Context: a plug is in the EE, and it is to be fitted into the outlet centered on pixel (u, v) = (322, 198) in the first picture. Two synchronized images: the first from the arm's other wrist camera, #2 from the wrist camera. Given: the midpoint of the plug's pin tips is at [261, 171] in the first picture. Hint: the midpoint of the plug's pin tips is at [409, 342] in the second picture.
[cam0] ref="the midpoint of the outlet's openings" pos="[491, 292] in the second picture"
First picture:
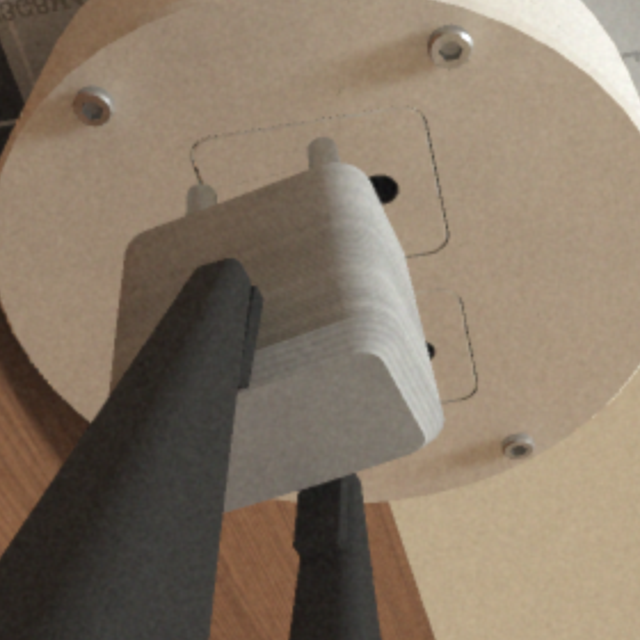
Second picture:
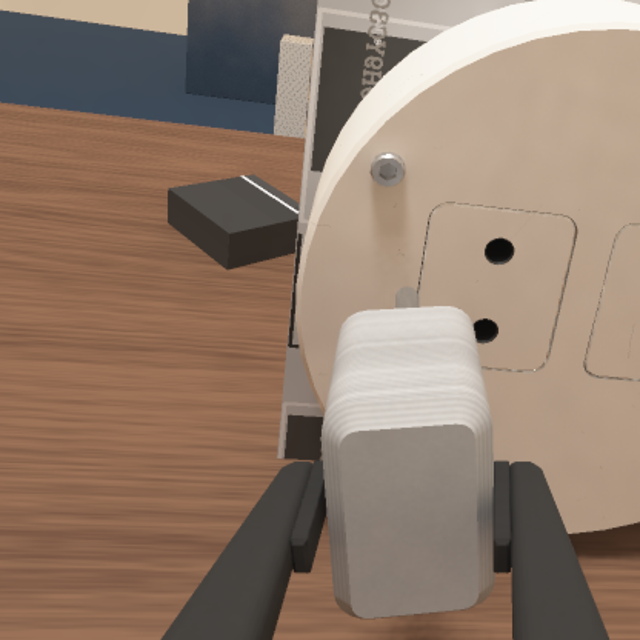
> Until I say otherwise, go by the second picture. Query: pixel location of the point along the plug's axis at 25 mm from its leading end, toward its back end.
[410, 412]

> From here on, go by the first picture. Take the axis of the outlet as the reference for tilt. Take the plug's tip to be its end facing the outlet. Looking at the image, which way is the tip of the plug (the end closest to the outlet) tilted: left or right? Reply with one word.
left

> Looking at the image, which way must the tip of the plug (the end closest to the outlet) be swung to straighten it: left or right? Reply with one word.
right

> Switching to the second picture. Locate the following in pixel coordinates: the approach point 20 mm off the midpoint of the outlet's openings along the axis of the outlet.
[503, 345]

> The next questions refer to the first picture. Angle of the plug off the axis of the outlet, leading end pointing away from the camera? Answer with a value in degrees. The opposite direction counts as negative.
3

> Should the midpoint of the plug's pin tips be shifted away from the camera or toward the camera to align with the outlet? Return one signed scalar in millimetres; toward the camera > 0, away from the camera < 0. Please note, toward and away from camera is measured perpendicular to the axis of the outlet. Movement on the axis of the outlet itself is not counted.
-15

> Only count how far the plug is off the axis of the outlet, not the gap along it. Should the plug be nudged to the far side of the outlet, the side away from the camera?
Yes

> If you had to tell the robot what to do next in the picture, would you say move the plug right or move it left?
I'd say move it right.

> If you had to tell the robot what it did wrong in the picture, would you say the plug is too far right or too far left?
I'd say it's too far left.

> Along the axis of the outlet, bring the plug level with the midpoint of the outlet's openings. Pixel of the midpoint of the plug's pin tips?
[268, 118]

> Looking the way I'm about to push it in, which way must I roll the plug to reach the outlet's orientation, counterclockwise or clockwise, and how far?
Clockwise, 10°.

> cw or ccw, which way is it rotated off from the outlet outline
ccw

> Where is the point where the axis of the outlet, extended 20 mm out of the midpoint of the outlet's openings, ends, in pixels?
[318, 280]

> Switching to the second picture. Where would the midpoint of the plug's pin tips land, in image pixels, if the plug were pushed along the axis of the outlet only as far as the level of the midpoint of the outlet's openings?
[408, 305]
